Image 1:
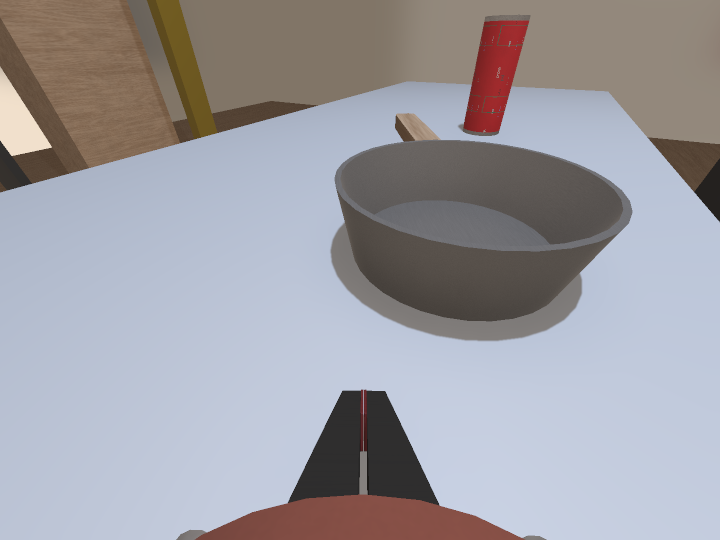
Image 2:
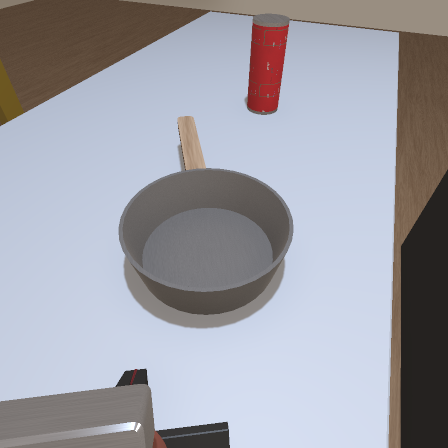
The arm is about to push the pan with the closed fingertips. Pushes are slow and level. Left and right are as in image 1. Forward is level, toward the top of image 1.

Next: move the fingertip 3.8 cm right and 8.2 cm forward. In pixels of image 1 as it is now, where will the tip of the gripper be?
[427, 264]

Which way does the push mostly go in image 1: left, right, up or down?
up

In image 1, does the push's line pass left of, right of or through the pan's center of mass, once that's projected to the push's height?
Through it

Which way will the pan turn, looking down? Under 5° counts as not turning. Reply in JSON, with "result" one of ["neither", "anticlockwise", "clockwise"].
{"result": "neither"}
